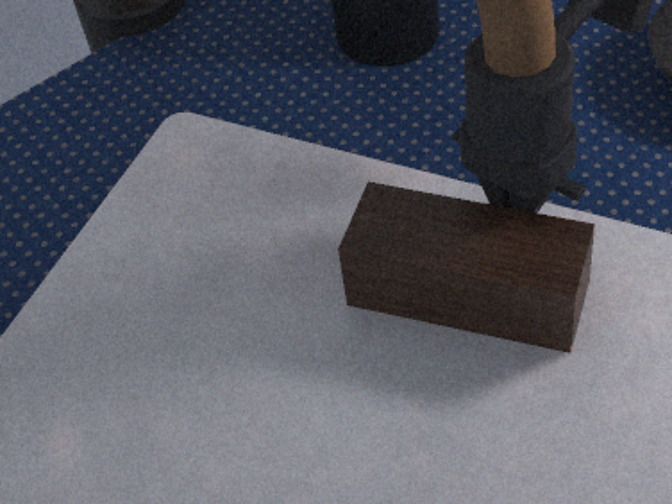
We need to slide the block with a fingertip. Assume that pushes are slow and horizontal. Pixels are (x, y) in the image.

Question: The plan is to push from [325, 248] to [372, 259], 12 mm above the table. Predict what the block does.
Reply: It slides along with almost no turn.
